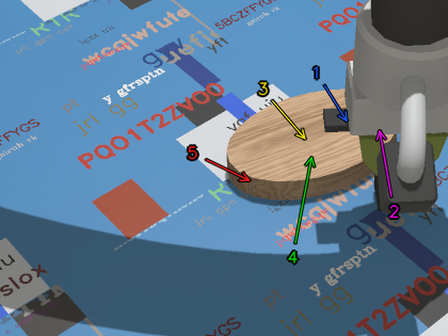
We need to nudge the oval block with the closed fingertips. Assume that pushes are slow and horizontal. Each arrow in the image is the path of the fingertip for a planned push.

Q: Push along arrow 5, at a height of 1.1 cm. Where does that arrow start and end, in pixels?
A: From [206, 159] to [248, 180]

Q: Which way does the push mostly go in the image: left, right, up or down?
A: right

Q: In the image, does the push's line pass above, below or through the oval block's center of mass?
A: Below it

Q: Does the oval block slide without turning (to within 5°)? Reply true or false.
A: false
